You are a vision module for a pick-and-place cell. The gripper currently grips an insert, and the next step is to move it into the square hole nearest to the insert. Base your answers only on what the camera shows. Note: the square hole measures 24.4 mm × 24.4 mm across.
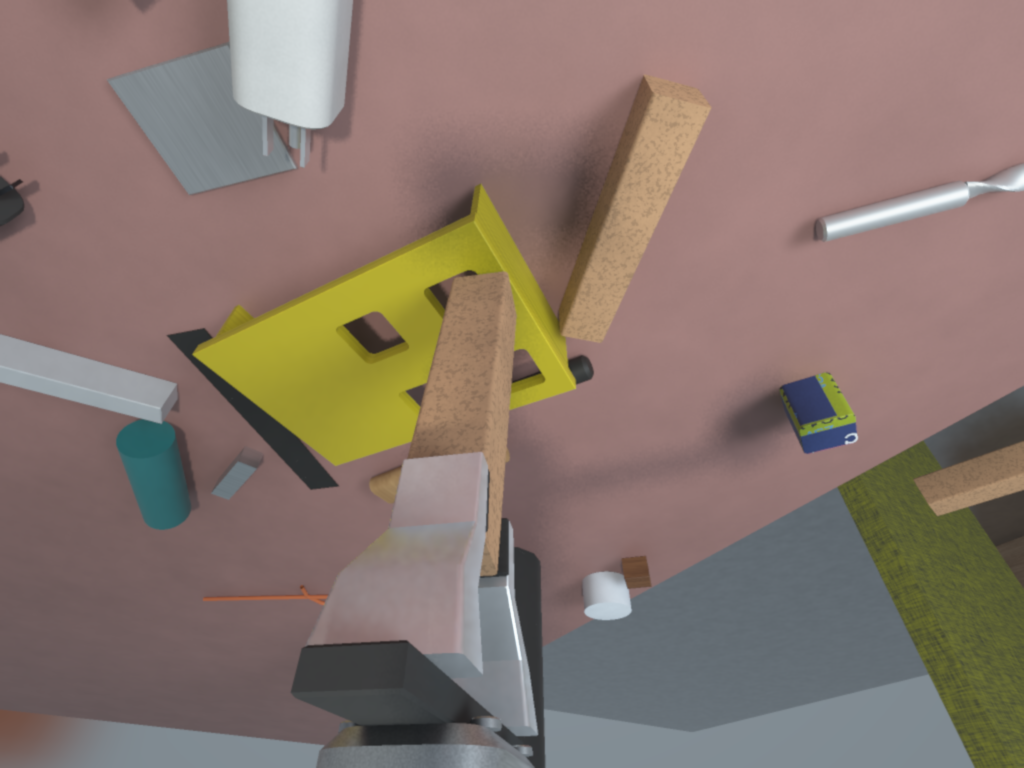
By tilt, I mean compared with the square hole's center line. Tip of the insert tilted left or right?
Right
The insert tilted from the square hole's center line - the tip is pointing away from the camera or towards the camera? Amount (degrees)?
away, 3.3°
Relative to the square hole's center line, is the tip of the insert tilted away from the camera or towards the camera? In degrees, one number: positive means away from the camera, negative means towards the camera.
3.3
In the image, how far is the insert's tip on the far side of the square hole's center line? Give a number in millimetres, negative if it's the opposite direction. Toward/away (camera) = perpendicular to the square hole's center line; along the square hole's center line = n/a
-9.1
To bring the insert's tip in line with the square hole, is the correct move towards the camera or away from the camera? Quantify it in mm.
away, 9.1 mm
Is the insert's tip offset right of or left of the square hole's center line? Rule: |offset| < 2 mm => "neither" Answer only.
right
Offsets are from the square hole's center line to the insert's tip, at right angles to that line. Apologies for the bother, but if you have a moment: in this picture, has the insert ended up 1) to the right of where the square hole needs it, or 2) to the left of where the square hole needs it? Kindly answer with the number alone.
1
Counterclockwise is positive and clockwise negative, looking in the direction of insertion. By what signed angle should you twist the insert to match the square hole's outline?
+17.0°
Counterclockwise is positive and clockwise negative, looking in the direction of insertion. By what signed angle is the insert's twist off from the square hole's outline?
-17.0°
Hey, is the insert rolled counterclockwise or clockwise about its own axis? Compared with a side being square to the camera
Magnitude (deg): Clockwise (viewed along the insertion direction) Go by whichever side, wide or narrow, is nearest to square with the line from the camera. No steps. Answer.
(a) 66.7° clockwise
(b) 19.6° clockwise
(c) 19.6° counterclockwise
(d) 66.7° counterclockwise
c
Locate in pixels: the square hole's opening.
(462, 301)
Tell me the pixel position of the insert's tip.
(485, 298)
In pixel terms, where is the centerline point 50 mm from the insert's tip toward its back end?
(471, 385)
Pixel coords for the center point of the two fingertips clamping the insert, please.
(463, 499)
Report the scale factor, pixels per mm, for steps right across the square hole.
2.4
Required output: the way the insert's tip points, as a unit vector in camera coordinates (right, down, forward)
[0.05, -0.67, 0.74]
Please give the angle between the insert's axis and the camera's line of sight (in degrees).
33.4°
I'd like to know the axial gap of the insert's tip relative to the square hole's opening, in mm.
8.2 mm
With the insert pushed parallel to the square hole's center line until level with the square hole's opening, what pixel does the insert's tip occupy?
(486, 286)
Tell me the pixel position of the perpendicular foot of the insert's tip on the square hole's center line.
(460, 314)
